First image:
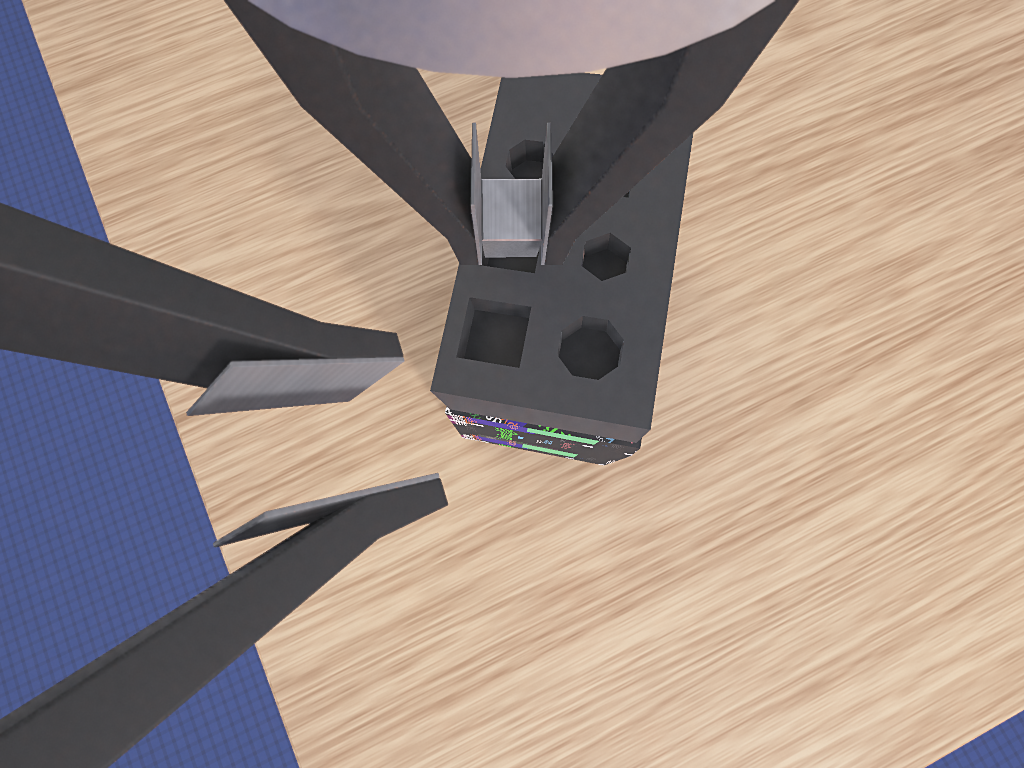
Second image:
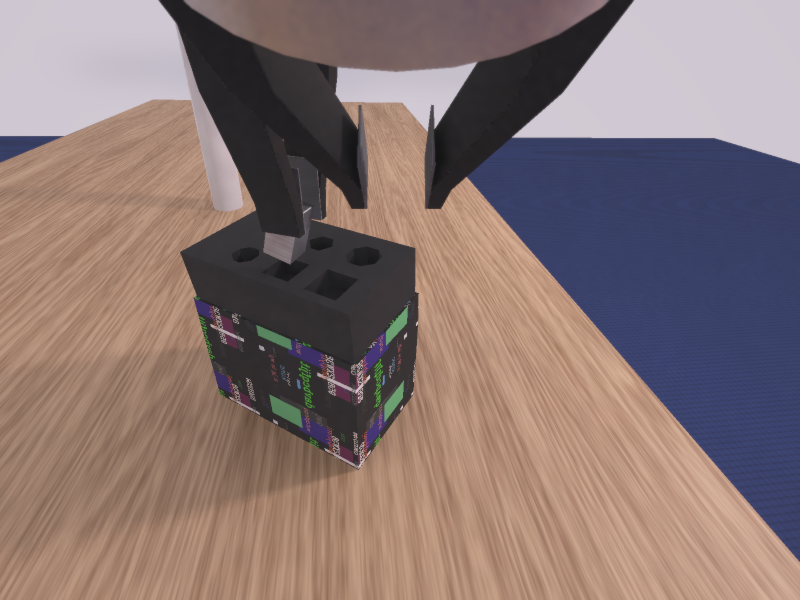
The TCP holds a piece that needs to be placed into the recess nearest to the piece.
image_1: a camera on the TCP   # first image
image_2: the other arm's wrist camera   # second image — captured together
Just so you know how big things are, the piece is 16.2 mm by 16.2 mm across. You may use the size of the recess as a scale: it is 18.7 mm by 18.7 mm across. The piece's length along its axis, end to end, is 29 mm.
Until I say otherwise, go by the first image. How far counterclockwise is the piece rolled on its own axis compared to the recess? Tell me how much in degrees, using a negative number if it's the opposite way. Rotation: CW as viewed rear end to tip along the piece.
11

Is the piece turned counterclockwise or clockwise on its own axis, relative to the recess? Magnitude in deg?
counterclockwise, 11 degrees

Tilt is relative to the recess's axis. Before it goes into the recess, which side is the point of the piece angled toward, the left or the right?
It's angled toward the left.

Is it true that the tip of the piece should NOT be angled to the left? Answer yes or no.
yes

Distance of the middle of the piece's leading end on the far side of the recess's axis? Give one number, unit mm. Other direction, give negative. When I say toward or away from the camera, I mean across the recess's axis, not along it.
-1

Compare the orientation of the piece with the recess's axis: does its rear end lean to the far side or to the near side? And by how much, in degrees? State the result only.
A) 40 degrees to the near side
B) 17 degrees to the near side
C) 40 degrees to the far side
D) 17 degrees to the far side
B

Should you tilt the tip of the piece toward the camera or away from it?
toward
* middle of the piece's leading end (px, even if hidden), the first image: x=510, y=231
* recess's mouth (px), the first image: x=512, y=243
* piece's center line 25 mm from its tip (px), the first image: x=511, y=213
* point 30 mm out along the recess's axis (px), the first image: x=503, y=195
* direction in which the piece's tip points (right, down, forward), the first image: [-0.02, -0.06, 1.00]
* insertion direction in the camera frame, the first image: [0.08, 0.22, 0.97]
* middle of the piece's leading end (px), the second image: x=284, y=252
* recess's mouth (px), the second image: x=286, y=268
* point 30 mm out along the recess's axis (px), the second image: x=275, y=220
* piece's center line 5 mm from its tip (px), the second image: x=285, y=244
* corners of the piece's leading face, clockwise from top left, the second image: x=264, y=252, x=279, y=241, x=303, y=252, x=289, y=264
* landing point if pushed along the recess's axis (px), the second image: x=288, y=268
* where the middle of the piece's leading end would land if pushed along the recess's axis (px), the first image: x=513, y=246

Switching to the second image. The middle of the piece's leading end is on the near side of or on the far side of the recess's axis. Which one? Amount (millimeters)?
0 mm
